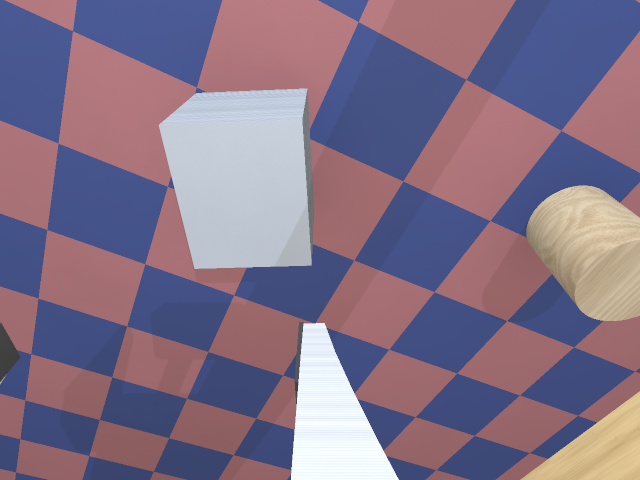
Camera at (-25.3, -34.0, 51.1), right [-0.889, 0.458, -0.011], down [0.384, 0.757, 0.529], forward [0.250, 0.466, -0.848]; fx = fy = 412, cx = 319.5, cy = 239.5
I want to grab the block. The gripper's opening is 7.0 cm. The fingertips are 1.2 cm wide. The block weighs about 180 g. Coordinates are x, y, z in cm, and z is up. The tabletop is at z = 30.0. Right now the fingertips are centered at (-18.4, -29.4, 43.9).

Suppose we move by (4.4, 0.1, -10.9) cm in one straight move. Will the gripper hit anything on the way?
Yes.

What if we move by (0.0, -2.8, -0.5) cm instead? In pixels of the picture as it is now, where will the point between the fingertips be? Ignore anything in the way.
(80, 239)

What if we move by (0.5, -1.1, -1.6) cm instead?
(134, 274)

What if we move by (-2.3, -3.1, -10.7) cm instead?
(240, 82)

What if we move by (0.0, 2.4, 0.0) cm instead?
(211, 396)

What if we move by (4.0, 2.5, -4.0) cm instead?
(150, 339)

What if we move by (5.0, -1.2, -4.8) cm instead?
(70, 263)

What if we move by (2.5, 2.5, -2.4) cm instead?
(168, 358)
